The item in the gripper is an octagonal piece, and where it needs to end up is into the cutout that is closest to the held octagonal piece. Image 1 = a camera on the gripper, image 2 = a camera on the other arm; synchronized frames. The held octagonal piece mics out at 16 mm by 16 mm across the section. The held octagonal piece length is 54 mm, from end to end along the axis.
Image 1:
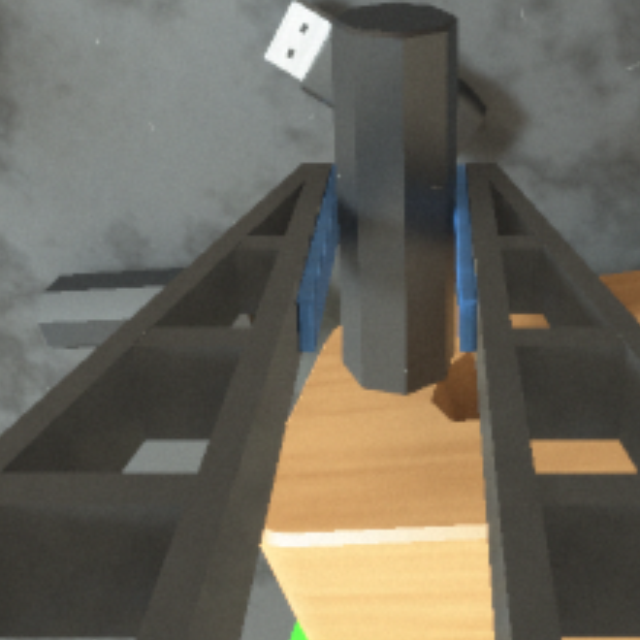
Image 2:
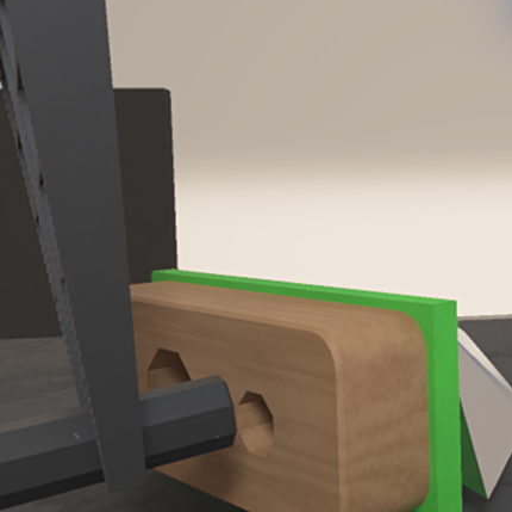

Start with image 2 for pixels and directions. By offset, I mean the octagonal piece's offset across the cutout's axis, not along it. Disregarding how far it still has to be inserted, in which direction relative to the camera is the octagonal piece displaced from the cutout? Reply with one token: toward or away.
toward

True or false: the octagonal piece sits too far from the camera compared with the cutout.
False

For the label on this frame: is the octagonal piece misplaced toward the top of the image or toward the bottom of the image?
Top

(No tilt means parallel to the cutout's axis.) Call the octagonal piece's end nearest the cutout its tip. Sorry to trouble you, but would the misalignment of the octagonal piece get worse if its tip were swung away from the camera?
No

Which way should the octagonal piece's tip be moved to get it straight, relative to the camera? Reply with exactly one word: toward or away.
away
